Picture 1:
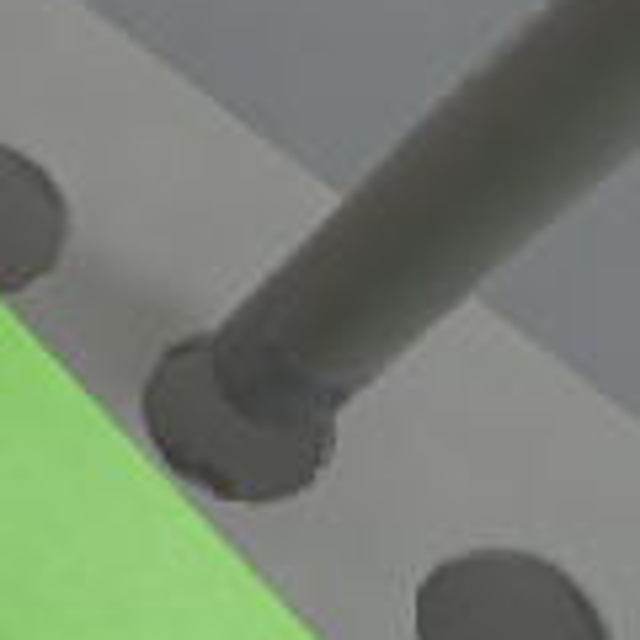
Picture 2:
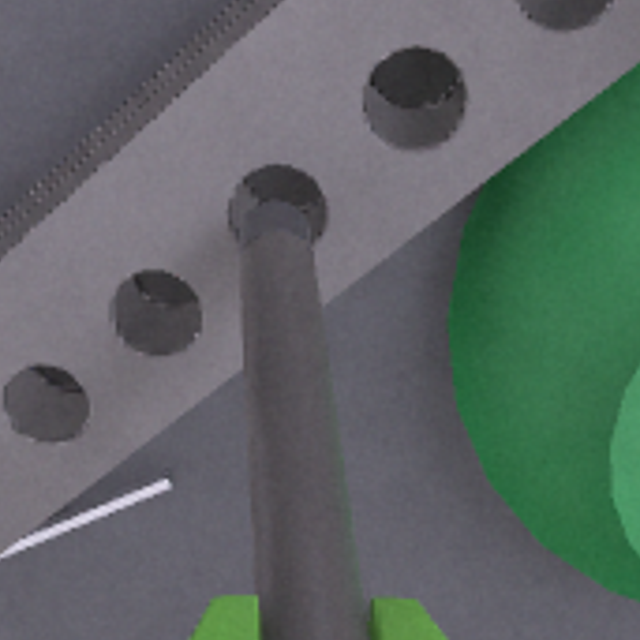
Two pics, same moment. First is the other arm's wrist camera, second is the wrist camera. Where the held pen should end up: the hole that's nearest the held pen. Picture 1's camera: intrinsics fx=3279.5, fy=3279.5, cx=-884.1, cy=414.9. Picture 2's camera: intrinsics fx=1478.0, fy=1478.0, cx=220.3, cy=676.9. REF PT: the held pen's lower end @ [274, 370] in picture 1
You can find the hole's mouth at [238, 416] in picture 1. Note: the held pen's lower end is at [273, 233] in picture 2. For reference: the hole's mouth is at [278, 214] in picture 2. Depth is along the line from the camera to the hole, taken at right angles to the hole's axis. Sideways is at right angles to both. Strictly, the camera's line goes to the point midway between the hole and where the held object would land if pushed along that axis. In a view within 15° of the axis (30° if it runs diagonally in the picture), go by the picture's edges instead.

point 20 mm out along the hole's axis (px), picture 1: [331, 294]
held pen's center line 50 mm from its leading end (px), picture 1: [572, 91]
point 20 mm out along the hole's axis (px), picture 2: [266, 267]
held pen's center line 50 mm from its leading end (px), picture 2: [289, 394]
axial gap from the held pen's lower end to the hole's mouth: 7.9 mm
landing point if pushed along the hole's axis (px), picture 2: [278, 213]
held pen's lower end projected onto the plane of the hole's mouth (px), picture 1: [239, 416]

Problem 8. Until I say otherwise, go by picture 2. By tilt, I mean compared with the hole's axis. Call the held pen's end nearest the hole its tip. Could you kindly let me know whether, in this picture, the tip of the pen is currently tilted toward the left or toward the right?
The tip is tilted toward the left.

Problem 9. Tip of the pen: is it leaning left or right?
Left.
